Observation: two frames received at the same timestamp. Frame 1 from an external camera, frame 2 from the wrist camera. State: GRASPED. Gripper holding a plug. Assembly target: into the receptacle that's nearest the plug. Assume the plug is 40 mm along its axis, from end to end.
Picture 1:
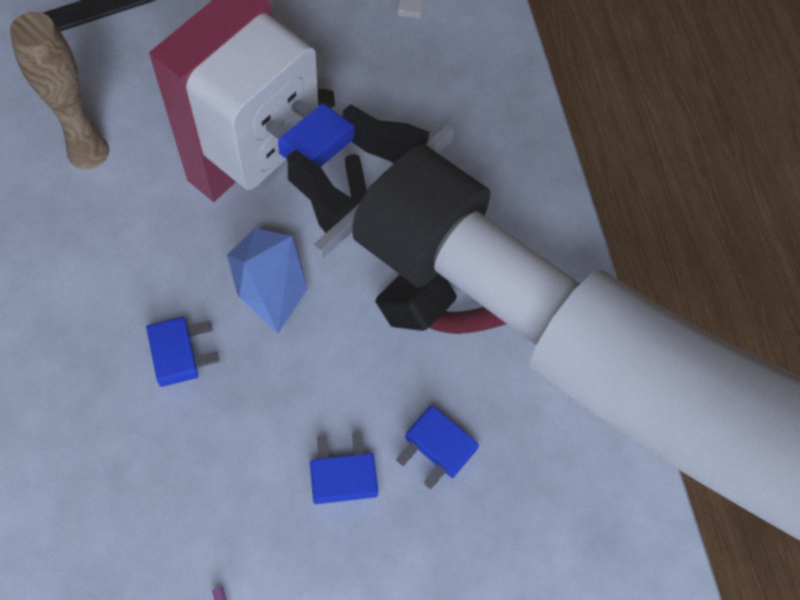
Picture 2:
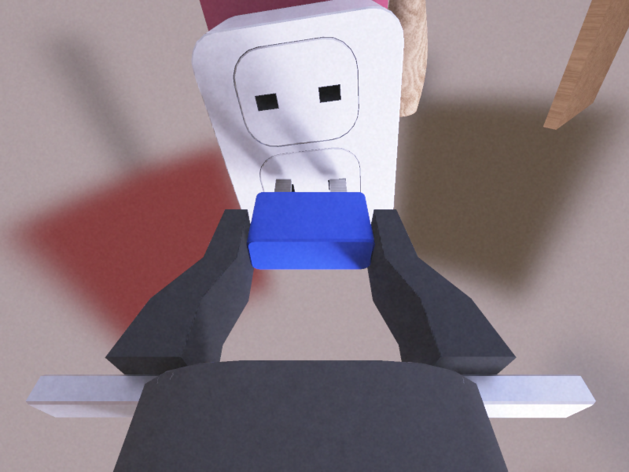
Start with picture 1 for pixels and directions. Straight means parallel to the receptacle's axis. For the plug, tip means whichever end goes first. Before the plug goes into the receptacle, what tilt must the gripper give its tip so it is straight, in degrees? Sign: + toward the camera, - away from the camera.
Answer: +3°

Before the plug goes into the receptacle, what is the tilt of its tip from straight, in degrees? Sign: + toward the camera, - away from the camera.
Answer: -3°

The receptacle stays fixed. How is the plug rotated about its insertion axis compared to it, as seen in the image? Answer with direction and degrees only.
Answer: clockwise 7 degrees

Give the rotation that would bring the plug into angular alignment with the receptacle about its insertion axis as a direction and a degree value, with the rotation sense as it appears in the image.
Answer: anticlockwise 7 deg

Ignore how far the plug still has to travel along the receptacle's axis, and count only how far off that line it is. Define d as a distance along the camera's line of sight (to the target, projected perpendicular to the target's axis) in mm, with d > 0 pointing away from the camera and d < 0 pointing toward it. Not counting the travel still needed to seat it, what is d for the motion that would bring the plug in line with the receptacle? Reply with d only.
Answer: -3.2

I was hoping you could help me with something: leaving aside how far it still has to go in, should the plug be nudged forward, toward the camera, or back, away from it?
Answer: forward

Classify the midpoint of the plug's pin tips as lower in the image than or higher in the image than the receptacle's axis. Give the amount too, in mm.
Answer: lower, 1.6 mm

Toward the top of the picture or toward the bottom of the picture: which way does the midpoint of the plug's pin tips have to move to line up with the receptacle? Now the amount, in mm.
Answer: up, 1.6 mm
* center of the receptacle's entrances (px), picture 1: (279, 108)
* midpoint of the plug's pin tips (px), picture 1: (281, 114)
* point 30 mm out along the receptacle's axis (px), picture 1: (316, 138)
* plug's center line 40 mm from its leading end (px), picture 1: (331, 150)
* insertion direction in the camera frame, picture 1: [-0.76, -0.62, 0.22]
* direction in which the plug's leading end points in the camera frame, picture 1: [-0.77, -0.58, 0.27]
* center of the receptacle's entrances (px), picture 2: (311, 187)
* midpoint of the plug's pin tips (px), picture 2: (310, 182)
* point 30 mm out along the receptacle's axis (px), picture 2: (311, 233)
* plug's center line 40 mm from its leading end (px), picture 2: (310, 255)
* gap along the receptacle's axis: 1.9 mm
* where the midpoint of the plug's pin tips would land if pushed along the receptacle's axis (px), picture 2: (310, 179)
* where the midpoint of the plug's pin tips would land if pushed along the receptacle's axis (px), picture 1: (279, 112)
